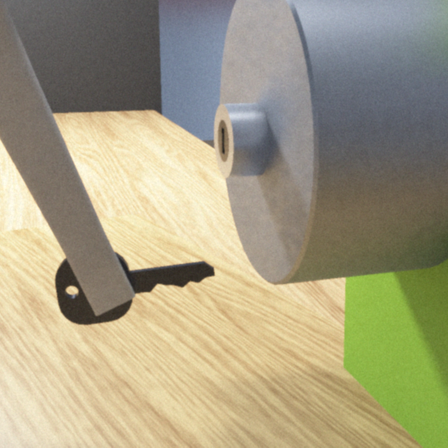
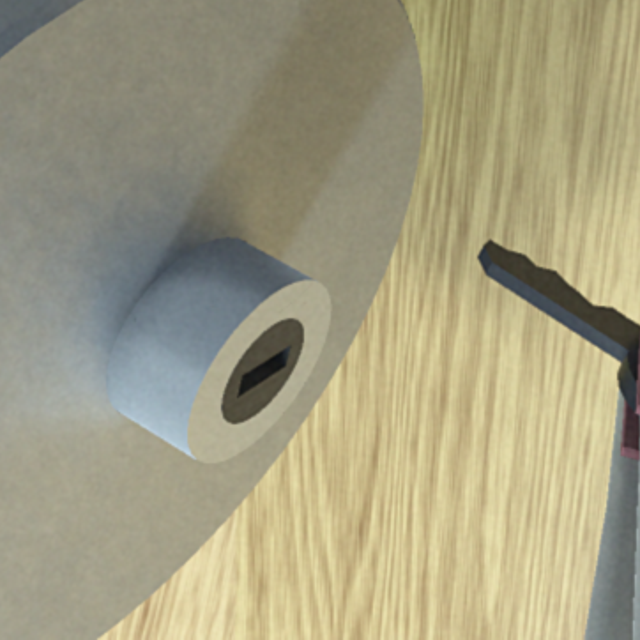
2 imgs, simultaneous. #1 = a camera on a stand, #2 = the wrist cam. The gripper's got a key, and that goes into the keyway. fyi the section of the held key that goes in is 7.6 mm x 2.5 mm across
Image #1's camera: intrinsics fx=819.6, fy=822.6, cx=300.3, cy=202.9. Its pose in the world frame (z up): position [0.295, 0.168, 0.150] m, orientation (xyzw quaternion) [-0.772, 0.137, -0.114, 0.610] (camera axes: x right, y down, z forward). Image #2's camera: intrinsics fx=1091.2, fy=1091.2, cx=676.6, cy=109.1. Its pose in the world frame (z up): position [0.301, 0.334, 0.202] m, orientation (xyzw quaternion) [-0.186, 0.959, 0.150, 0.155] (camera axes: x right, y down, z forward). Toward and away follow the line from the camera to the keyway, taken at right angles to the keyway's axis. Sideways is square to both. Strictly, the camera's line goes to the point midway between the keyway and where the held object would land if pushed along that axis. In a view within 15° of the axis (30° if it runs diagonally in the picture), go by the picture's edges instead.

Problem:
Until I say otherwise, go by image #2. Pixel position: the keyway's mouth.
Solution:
[264, 370]

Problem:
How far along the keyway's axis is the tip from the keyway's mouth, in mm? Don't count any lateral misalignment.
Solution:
4.0 mm

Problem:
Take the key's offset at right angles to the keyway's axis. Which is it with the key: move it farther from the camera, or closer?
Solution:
Move it closer to the camera, 33.1 mm.

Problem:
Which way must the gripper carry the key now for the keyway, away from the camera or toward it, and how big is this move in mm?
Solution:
Toward the camera, 33.1 mm.

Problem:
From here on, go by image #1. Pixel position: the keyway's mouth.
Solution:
[223, 141]

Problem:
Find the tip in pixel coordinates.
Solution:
[214, 271]

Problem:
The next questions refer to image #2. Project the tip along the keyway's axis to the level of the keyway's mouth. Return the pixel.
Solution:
[461, 236]

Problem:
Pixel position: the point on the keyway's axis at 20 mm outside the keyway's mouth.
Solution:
[404, 452]

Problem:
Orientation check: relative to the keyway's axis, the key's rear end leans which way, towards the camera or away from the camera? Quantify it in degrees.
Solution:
away, 10°

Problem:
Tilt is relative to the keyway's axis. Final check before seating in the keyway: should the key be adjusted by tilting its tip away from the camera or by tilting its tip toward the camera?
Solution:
It should be adjusted by tilting its tip 10° away from the camera.

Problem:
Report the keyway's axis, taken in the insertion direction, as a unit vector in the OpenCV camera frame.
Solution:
[-0.88, -0.40, 0.24]

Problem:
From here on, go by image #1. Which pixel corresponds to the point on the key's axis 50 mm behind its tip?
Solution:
[58, 292]

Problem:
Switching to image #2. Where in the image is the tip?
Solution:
[483, 248]

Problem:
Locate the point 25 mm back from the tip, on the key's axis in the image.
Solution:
[622, 337]

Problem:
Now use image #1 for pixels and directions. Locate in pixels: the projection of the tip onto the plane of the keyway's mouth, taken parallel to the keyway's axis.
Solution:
[226, 270]

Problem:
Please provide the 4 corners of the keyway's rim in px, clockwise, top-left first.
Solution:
[221, 127], [224, 128], [224, 154], [222, 153]

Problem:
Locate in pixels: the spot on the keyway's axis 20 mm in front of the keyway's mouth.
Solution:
[161, 143]

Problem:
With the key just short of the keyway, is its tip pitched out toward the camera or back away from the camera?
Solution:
Out toward the camera

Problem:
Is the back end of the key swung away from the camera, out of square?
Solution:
Yes
